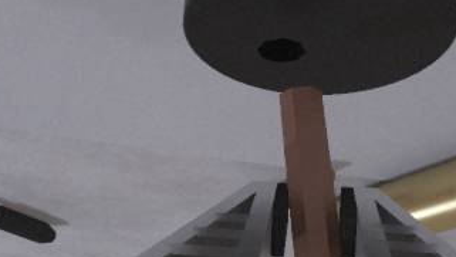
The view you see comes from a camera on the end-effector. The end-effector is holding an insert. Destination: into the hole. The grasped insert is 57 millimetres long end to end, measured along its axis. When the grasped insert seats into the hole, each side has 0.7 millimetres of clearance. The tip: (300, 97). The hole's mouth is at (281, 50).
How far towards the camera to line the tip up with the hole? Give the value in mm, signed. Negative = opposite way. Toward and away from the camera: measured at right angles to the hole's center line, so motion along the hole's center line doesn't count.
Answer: -3.0

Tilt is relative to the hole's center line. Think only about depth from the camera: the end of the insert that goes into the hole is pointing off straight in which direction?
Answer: Away from the camera

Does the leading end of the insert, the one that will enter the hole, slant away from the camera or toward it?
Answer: away
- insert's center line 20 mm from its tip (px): (310, 188)
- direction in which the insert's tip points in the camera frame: [-0.06, -0.82, 0.56]
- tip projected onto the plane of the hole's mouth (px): (300, 43)
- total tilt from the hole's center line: 6°
